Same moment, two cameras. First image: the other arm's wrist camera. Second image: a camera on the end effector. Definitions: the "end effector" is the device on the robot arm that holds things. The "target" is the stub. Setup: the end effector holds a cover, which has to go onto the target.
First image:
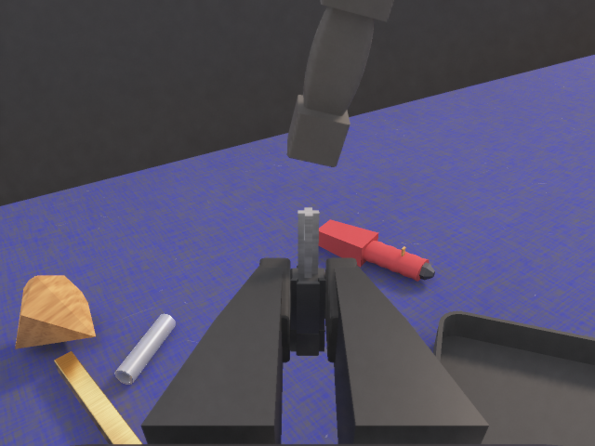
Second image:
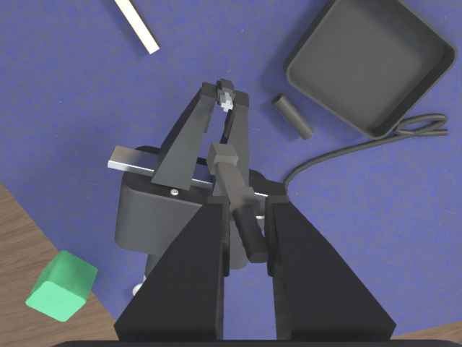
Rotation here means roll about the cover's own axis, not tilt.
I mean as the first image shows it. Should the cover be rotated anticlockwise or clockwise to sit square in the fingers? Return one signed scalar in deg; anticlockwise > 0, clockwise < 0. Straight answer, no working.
17
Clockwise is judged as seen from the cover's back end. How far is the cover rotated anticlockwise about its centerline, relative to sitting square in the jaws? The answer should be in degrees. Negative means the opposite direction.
-17
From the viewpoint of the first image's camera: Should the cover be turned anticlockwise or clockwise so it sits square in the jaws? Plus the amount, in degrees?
17° anticlockwise
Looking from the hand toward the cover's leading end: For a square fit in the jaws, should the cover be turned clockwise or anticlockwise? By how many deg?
17° anticlockwise
